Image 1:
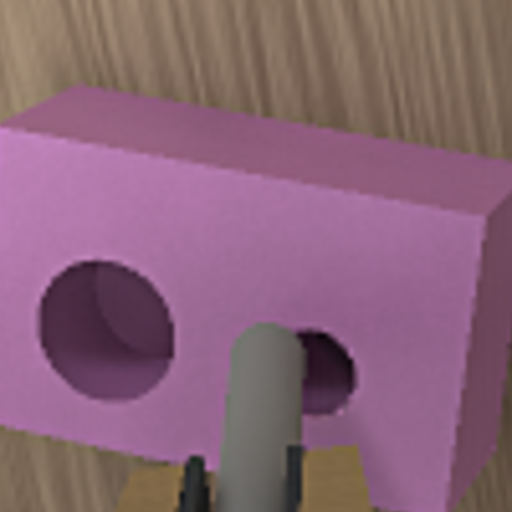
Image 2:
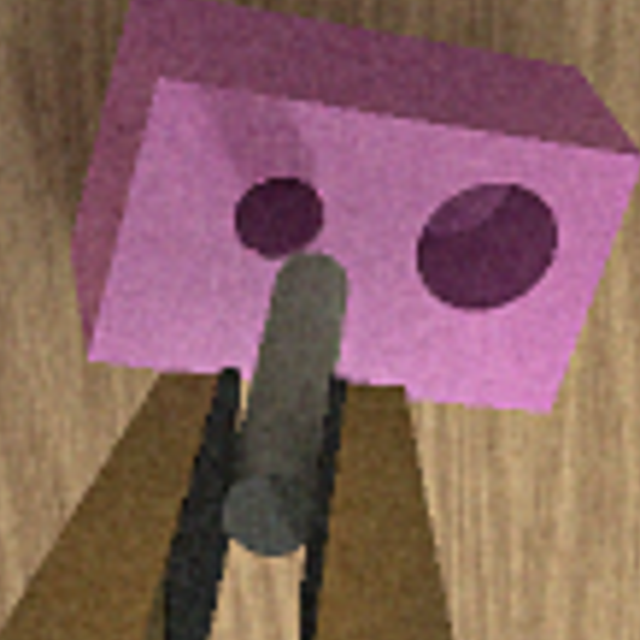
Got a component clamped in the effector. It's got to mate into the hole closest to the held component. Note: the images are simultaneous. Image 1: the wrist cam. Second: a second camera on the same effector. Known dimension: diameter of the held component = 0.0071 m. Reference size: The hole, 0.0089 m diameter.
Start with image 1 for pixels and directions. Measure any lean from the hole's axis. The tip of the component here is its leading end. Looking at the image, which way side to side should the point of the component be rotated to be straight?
Right
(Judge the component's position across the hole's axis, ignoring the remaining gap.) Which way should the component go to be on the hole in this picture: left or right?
right
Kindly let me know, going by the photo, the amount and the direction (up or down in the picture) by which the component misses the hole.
Up, 3.6 mm
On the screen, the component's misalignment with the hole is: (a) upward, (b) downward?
(a) upward
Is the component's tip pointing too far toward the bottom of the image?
No
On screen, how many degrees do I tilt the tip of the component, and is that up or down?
7°, down
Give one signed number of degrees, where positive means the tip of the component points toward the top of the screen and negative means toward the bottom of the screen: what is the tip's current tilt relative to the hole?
7
